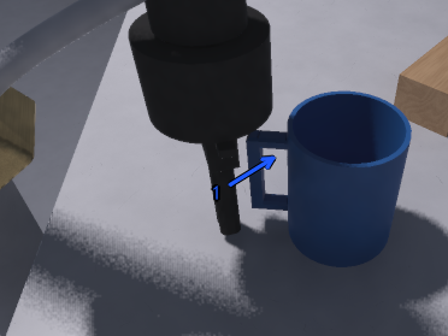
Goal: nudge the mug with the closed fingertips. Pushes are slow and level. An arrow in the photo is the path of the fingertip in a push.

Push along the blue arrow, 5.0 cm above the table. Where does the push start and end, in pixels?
From (230, 184) to (273, 158)

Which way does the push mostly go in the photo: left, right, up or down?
right

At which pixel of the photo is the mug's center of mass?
(334, 187)

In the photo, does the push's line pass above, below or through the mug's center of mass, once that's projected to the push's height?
Above it

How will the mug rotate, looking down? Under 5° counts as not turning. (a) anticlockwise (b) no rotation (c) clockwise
c
